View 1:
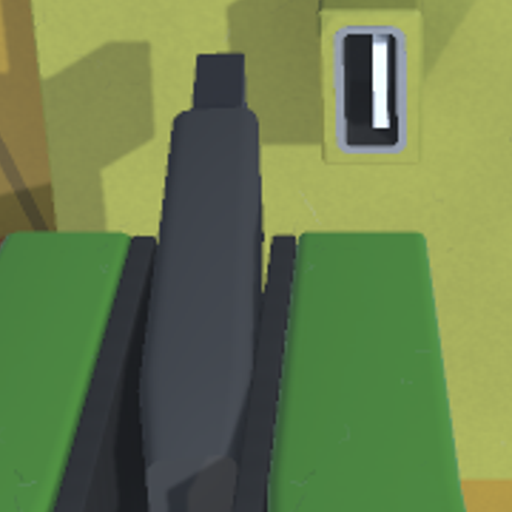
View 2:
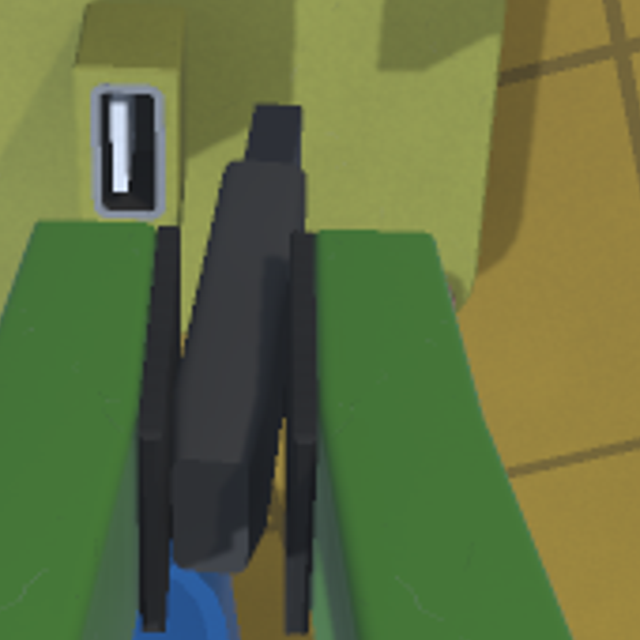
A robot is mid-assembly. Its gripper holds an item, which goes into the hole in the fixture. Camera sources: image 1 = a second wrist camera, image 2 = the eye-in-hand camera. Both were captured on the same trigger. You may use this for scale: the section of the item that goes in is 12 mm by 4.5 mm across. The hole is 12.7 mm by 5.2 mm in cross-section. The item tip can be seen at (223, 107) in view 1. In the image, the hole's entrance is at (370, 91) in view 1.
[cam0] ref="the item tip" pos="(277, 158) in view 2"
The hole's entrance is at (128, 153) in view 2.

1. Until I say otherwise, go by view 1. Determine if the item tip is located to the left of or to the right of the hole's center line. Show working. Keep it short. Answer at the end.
Leading end at (223, 107), hole at (370, 91)
Gap along the axis ≈ 1.5 mm
Pushed straight in, it lands at (225, 98)
Its miss has a component of 142.7 px to the left
Scale that way ≈ 10.3 px/mm
Offset = 142.7 / 10.3 = 13.9 mm
So: left
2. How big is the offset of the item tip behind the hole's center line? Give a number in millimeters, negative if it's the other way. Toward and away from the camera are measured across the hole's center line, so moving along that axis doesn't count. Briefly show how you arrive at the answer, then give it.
View 1: leading end at (223, 107), hole at (370, 91)
View 2: leading end at (277, 158), hole at (128, 153)
Let g be the gap along the axis, d the offset away from view 1's camera, and s the offset to the right in view 1
s ≈ -13.9 mm
In view 1 it looks 2.2 mm out along the axis: 0.53 g + 0.84 d + 0.08 s = 2.2
In view 2 it looks -1.6 mm out along the axis: 0.49 g - 0.87 d - 0.02 s = -1.6
Solving: g = 1.5 mm, d = 3.0 mm
So: 3.0
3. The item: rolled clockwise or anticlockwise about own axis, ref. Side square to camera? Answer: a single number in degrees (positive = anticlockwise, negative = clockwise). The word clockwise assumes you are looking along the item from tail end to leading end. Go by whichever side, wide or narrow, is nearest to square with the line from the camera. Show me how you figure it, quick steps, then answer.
Across its leading end, its midline runs from (200, 108) to (247, 106)
Square to the camera, that would run from (200, 106) to (247, 108)
So it's rolled about 6° anticlockwise
So: 6
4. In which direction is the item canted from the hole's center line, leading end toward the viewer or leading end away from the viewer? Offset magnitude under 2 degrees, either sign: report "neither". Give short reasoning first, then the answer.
Leading end at (223, 107)
30 mm back along its center line: (210, 308)
If it were straight, that would be at (175, 322)
The difference has a component of 16.3 px toward the viewer
At about 10.37 px/mm, that's 16.3 / 10.37 = 1.6 mm
Its tail end leans asin(1.6 / 30) = 3° that way, so its leading end points away from the viewer
So: away
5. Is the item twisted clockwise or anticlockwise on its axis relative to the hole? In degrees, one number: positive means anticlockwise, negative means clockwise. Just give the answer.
0
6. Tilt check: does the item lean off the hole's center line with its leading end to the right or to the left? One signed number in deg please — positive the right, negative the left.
-5
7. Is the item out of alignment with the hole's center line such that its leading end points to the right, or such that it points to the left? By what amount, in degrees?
5 degrees left
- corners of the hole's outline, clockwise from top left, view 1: (342, 34), (396, 34), (397, 146), (345, 146)
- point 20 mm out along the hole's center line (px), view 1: (363, 219)
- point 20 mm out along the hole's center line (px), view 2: (113, 265)
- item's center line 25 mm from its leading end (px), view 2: (248, 312)
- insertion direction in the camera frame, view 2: [-0.05, -0.61, 0.79]
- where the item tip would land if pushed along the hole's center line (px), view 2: (277, 151)
